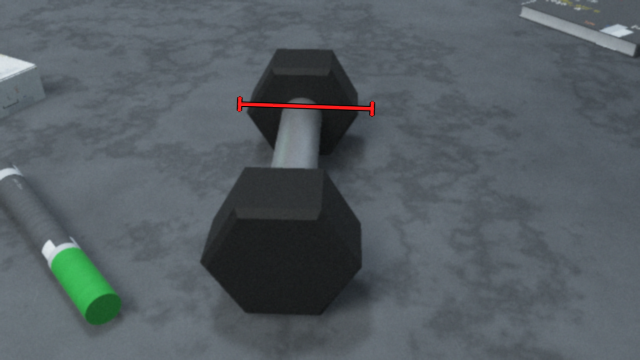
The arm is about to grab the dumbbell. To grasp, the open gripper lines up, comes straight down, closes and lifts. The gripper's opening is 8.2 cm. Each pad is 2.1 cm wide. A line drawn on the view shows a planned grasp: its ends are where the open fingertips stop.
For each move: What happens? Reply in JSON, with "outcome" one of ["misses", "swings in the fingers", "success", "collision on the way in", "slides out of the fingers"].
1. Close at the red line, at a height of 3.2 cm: {"outcome": "slides out of the fingers"}
